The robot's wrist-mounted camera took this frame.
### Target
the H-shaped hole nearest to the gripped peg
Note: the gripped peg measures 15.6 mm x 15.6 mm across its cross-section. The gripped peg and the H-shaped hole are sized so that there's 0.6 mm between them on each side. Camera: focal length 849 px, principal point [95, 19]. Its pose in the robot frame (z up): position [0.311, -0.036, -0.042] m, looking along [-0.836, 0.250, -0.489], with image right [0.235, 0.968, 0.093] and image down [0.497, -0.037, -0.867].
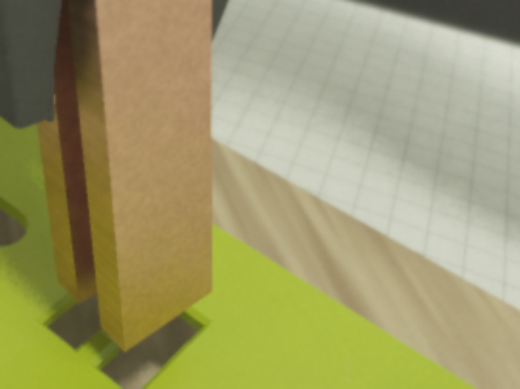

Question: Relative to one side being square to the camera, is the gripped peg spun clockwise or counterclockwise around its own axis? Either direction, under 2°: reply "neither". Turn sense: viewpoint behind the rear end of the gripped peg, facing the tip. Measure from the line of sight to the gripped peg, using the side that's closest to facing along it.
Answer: Counterclockwise
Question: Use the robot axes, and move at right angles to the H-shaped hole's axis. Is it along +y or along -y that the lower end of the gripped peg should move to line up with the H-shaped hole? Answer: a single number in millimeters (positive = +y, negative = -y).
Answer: -0.9
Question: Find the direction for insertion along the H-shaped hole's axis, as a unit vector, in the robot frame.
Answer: [0.00, 0.00, -1.00]
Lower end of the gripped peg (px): [134, 290]
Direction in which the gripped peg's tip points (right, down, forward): [0.07, 0.86, 0.50]
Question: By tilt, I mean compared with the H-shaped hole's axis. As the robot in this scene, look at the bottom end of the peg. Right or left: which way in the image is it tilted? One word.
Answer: right
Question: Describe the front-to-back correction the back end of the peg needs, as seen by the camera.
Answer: Leaning away from the camera
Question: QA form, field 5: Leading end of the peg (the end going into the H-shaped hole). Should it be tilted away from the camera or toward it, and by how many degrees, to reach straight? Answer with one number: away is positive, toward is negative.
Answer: -2°
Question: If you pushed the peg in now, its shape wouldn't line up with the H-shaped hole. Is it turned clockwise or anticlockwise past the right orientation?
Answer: It's turned clockwise past it.
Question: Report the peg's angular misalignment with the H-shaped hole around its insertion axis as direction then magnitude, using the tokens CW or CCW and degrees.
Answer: CW 12
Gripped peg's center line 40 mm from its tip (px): [117, 53]
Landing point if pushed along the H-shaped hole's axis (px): [129, 317]
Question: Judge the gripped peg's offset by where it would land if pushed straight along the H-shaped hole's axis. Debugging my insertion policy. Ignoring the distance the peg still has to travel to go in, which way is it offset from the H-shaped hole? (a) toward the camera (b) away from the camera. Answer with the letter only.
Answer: b
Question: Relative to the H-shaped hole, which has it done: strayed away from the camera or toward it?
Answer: away
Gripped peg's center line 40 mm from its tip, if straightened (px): [173, 51]
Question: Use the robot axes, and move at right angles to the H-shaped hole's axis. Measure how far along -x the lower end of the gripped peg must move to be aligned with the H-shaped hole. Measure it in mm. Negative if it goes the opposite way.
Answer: -0.4
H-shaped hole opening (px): [124, 320]
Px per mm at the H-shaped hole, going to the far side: 5.5
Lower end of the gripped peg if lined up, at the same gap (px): [129, 292]
